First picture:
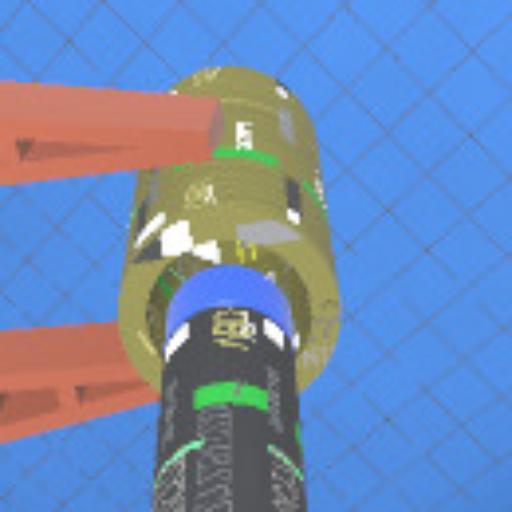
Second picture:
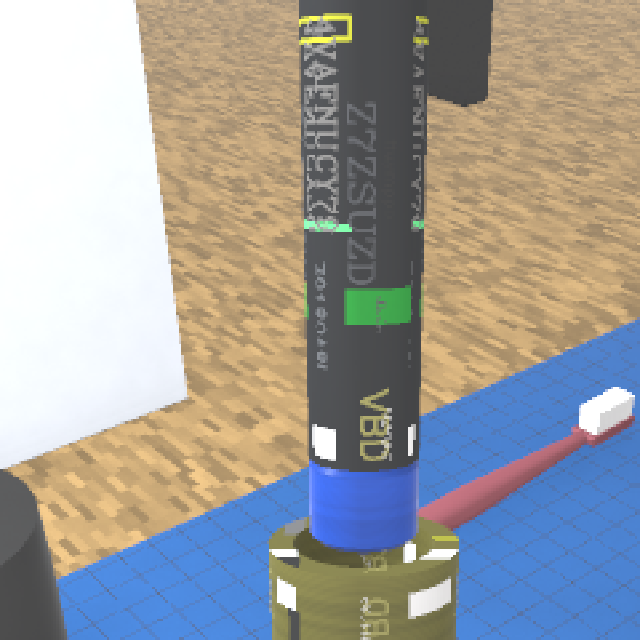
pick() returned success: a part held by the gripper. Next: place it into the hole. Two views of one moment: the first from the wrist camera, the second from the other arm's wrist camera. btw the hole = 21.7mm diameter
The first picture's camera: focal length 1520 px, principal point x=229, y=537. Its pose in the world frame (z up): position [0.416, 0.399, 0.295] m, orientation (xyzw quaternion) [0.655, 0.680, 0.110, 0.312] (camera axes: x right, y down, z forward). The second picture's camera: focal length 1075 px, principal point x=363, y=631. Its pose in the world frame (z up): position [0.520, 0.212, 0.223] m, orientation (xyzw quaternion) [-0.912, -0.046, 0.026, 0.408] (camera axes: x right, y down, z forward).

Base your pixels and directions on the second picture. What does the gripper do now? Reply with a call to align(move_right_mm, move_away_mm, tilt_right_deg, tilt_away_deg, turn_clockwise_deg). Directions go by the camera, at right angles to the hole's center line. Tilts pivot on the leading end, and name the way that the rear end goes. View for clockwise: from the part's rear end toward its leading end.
align(0.0, 0.0, 0, 0, 0)
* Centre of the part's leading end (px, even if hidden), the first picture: x=229, y=321
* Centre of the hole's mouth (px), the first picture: x=229, y=318
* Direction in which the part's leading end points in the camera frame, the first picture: [0.00, -0.55, 0.83]
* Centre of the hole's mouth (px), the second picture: x=363, y=541
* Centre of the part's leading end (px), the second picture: x=363, y=535
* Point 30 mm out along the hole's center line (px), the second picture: x=363, y=342
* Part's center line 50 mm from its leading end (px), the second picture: x=363, y=181
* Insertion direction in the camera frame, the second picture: [0.00, 0.90, 0.43]
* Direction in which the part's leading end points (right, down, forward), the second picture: [0.00, 0.90, 0.43]
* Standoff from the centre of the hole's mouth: 0.9 mm
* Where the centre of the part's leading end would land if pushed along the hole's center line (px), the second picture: x=363, y=541
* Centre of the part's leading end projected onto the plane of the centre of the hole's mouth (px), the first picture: x=229, y=318
